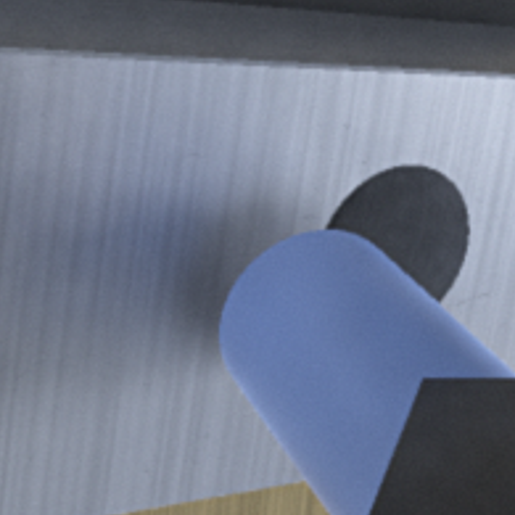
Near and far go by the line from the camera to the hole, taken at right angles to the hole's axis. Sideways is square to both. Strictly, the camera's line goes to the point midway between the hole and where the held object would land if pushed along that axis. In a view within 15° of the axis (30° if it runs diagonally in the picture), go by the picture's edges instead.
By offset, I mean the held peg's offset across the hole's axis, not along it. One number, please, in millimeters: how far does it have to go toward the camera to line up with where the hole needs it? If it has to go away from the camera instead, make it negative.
-12.1 mm

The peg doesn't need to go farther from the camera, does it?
Yes, it does.

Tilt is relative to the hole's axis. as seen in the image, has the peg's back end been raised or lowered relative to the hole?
it's been lowered.

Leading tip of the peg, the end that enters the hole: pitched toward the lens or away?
Away

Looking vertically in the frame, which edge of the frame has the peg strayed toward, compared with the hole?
The bottom edge

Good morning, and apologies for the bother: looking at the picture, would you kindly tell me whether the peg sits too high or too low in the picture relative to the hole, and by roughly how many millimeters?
Too low, by 14.6 mm
